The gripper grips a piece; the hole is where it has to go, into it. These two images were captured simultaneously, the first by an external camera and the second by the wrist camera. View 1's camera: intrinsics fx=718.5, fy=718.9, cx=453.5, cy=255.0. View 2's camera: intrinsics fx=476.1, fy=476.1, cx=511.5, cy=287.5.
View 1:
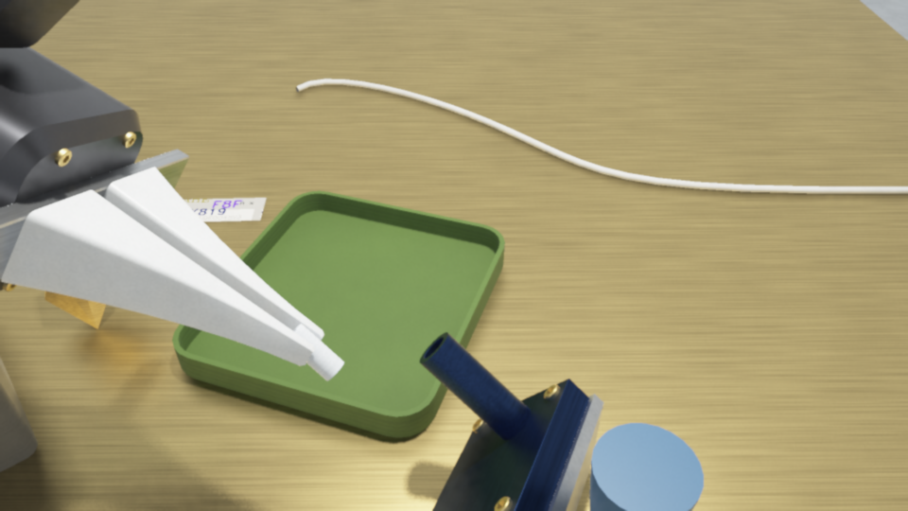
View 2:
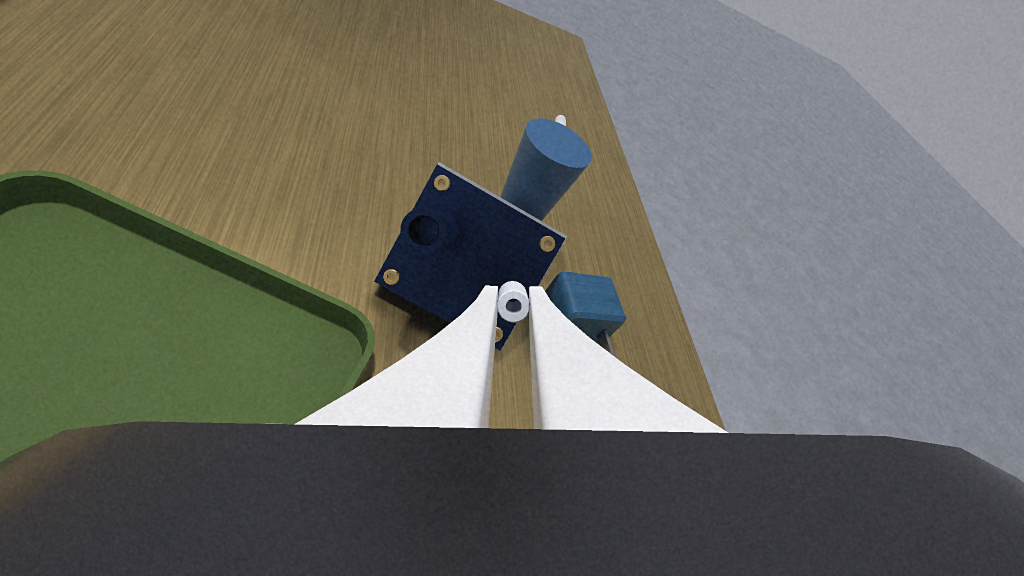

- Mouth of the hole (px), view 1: x=433, y=347
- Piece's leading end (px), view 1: x=335, y=371
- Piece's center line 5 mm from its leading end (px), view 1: x=323, y=360
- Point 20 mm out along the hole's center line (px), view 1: x=392, y=309
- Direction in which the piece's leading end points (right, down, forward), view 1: [0.71, 0.68, 0.16]
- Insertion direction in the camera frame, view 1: [0.71, 0.68, 0.16]
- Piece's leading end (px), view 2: x=512, y=295
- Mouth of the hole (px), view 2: x=423, y=230
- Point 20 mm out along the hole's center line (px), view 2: x=410, y=231
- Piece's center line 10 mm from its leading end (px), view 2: x=513, y=301
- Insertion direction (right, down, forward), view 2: [-0.01, -0.13, 0.99]
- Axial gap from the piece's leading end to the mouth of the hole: 23 mm
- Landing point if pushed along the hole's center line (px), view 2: x=511, y=284
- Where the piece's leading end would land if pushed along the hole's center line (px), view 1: x=388, y=418
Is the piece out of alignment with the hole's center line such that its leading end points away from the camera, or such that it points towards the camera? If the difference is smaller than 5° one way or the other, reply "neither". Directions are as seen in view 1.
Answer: neither
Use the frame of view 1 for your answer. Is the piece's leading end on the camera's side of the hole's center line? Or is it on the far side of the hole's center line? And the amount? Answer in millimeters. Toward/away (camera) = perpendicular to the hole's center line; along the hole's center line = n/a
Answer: 18 mm to the camera's side
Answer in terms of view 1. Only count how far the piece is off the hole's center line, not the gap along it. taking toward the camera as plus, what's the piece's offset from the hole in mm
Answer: +18 mm
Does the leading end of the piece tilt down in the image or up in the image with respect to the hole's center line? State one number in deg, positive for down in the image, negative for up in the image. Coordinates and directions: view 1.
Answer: 0.0
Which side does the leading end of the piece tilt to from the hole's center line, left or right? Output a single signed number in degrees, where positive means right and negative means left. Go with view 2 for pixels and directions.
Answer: 0.0
